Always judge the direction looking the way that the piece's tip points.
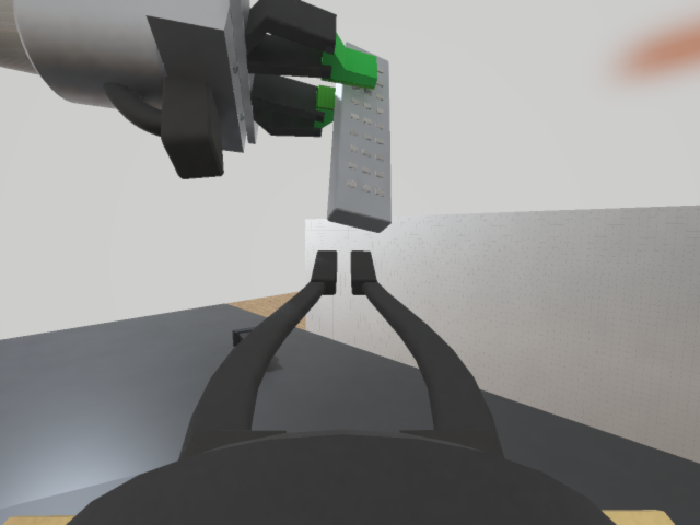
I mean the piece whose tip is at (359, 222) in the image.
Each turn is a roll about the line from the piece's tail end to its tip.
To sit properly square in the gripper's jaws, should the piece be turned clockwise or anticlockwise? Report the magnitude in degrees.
Clockwise, 12°
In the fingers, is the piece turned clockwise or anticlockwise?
Anticlockwise
